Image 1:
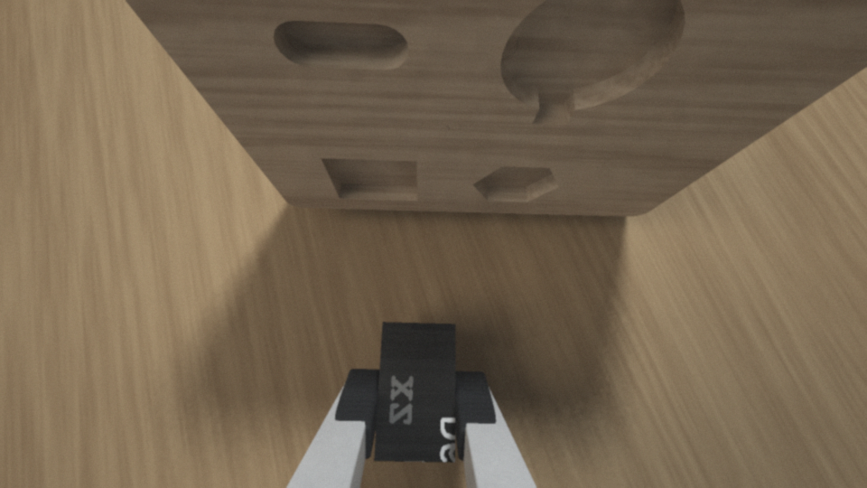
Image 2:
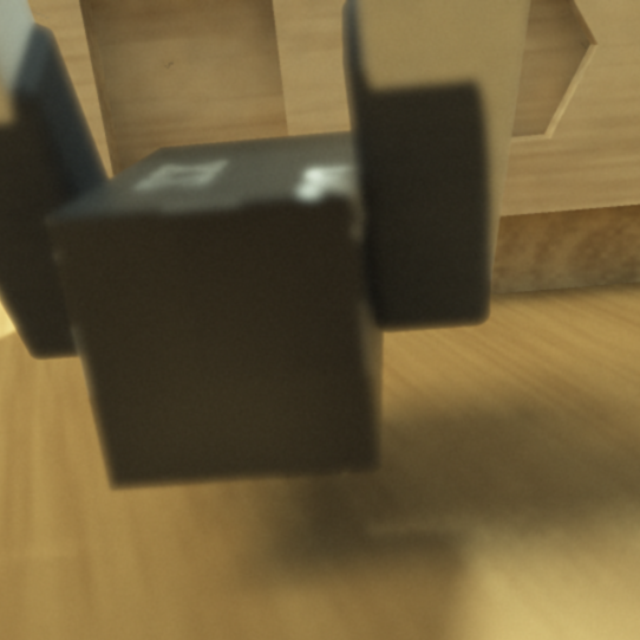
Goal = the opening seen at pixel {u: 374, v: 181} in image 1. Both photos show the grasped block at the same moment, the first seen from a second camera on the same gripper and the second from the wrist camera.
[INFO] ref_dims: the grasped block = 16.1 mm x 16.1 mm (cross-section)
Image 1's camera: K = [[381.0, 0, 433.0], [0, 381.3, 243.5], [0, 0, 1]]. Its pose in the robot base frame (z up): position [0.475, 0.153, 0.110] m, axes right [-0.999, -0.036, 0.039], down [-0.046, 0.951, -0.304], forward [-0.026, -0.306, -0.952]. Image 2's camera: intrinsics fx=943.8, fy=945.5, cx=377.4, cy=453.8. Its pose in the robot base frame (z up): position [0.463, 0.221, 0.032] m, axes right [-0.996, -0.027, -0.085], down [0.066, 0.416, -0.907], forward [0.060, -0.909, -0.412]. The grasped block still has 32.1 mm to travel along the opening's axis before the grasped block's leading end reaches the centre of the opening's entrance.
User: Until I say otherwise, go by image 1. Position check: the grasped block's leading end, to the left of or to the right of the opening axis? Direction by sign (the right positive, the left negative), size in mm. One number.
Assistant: 12

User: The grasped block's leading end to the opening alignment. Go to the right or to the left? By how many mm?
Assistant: left, 12 mm

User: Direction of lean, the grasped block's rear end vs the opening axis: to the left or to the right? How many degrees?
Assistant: left, 1 degree

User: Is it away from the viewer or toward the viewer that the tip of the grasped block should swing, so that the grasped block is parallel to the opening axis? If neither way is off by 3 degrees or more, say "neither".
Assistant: neither

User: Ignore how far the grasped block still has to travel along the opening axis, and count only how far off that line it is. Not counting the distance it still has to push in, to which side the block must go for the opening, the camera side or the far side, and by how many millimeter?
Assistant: To the camera side, 11 mm.

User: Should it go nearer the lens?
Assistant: Yes
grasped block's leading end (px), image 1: [419, 325]
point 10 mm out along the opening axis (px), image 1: [371, 221]
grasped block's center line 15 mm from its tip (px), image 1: [416, 392]
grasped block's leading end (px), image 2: [276, 241]
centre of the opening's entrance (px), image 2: [188, 83]
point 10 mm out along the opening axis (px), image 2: [169, 88]
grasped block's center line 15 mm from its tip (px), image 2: [252, 291]
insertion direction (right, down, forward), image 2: [0.00, -0.41, 0.91]
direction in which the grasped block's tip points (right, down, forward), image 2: [0.01, -0.43, 0.90]
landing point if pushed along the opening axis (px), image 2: [305, 181]
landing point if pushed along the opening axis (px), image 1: [422, 202]

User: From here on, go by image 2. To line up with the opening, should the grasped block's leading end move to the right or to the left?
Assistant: left
